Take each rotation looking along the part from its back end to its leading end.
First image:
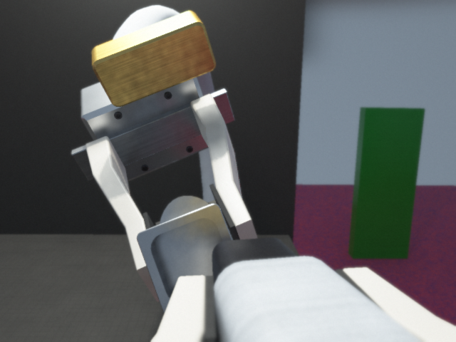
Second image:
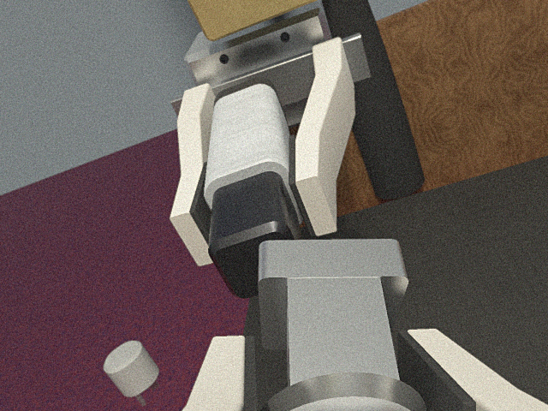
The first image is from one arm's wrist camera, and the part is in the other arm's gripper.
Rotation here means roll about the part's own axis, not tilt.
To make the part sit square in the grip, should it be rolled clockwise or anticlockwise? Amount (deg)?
Clockwise, 2°
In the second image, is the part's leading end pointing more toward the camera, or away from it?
Away
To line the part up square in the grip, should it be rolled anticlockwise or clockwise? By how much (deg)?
Clockwise, 2°
